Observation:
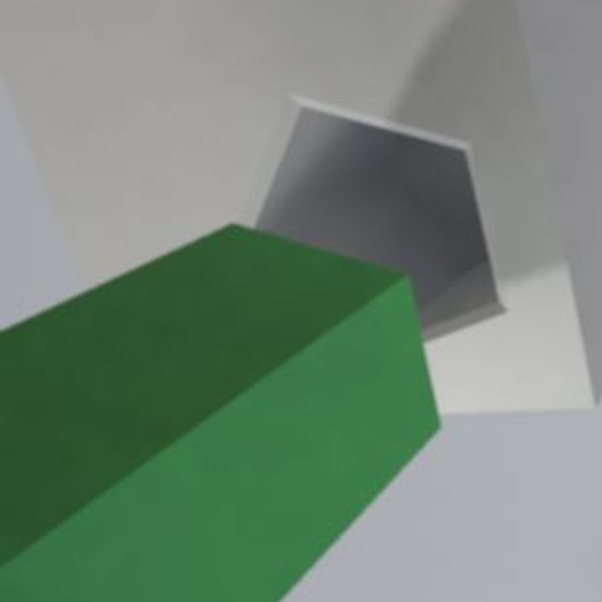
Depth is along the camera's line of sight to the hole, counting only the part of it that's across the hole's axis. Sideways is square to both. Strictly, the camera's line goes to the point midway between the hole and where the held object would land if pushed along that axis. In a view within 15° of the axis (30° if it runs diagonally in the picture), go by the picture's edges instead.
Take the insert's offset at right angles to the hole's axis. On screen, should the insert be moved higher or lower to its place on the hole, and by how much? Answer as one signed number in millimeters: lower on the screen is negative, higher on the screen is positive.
+4.9 mm
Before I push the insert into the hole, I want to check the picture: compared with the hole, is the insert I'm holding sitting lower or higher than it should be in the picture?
lower
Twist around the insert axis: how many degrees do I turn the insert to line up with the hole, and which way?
2°, counterclockwise
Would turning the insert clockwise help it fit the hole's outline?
No.
